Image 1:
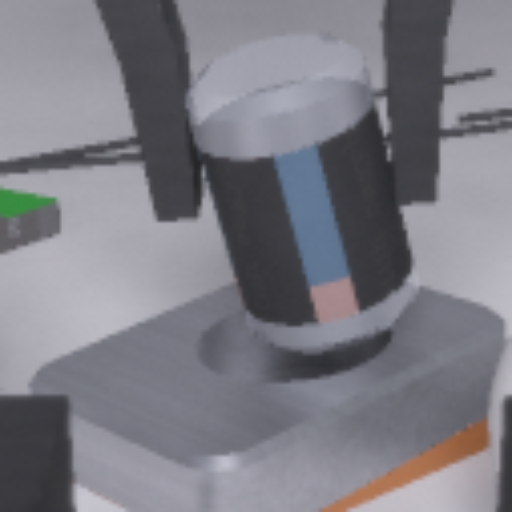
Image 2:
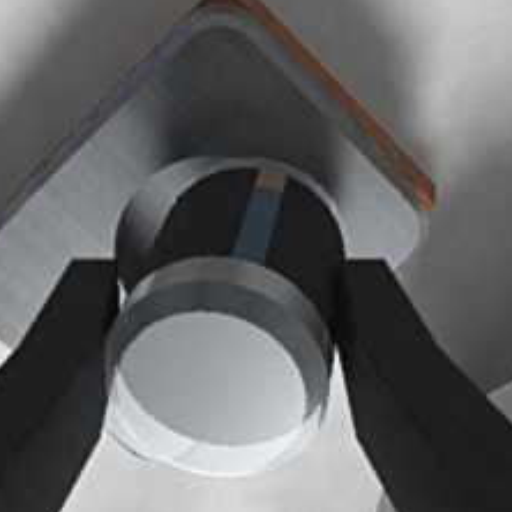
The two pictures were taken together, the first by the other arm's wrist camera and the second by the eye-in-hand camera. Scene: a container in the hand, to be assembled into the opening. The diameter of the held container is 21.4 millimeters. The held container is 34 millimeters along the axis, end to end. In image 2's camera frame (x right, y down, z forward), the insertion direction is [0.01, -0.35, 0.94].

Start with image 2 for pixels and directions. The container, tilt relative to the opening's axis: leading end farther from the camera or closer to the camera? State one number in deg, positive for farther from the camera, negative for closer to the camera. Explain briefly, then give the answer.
If it were straight, the container would be seen about 20° from end-on
It's seen about 27° from end-on
Its rear end leans 27 - 20 = 7° farther from the camera, so its leading end points closer to the camera
Final answer: -7
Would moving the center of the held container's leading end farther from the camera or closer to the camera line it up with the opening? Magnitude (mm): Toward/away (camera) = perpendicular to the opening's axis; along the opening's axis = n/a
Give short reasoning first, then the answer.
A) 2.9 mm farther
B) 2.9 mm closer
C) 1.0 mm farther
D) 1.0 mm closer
Image 2: leading end at (257,235), opening at (213,252)
Image 1: leading end at (336,313), opening at (293,338)
Let g be the gap along the axis, d the offset away from image 2's camera, and s the offset to the right in image 2
s ≈ 5.3 mm
In image 2 it looks -2.4 mm out along the axis: 0.35 g + 0.93 d - 0.06 s = -2.4
In image 1 it looks 2.6 mm out along the axis: 0.91 g - 0.41 d - 0.03 s = 2.6
Solving: g = 1.7 mm, d = -2.9 mm
Final answer: A
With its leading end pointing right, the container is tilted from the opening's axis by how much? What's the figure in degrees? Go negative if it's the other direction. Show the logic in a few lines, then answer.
Leading end at (257,235)
30 mm back along its center line: (216,372)
If it were straight, that would be at (263,343)
The difference has a component of 45.8 px left
At about 10.74 px/mm, that's 45.8 / 10.74 = 4.3 mm
Its rear end leans asin(4.3 / 30) = 8° that way, so its leading end points right
Final answer: 8
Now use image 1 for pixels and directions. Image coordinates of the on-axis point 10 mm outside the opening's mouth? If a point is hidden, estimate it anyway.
(285,263)
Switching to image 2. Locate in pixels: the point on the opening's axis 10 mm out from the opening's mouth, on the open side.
(211,283)
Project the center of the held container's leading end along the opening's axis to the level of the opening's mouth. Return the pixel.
(257,230)
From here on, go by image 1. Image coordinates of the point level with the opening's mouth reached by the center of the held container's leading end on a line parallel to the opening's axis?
(337,326)
